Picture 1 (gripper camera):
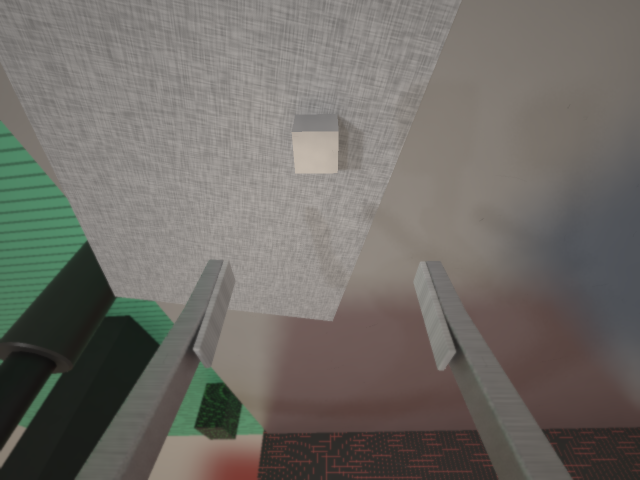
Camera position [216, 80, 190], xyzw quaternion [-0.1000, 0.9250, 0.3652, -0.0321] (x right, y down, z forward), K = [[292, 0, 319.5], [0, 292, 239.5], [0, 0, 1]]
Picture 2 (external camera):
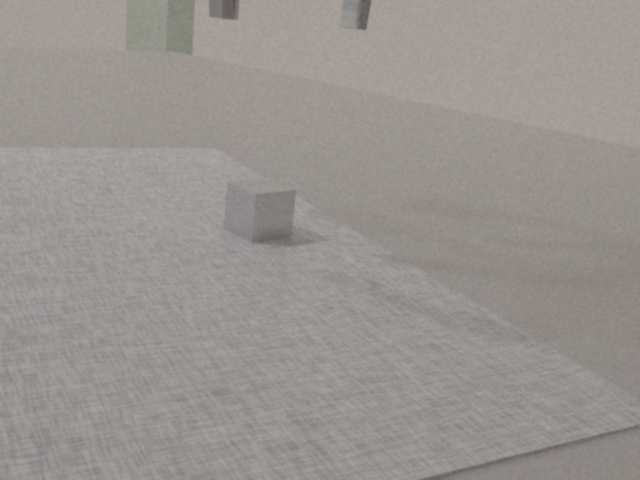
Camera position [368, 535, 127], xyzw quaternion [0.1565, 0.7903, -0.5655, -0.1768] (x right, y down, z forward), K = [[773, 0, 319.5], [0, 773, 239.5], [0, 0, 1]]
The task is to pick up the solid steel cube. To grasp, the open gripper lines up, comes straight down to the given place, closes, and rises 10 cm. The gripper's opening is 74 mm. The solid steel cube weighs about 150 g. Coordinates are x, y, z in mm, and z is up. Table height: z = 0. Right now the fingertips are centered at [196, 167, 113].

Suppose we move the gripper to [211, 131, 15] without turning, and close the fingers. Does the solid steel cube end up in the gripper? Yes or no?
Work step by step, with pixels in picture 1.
Open fingertips: [247, 93] and [379, 93]
Their height above the table: 15 mm
Way in: clear.
Between the pads: nothing. They close 10 mm to the side of it.
Answer: No
